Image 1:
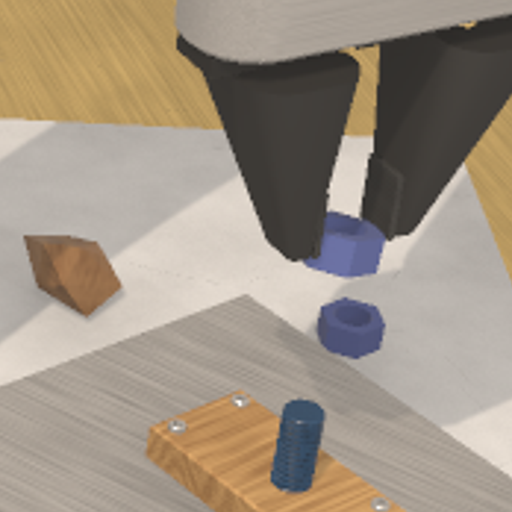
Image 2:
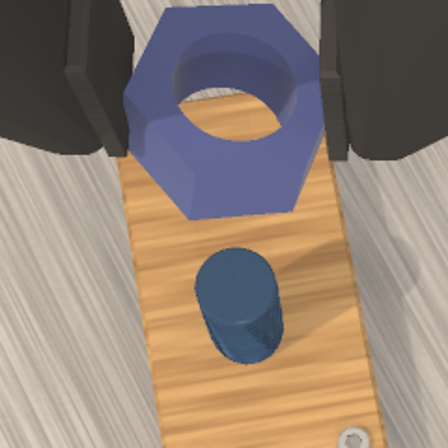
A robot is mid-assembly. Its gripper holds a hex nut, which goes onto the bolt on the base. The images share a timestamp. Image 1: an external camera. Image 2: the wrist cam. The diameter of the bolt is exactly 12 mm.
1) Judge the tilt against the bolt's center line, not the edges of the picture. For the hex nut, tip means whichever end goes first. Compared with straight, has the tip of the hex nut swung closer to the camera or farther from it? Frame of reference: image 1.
closer

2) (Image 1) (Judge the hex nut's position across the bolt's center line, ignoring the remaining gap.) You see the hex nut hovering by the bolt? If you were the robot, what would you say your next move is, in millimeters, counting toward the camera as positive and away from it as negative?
+3.5 mm

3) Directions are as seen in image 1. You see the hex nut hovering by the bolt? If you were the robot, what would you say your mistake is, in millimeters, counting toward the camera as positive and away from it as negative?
-3.5 mm

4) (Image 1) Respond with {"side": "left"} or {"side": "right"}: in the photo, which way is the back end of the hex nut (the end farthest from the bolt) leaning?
{"side": "right"}
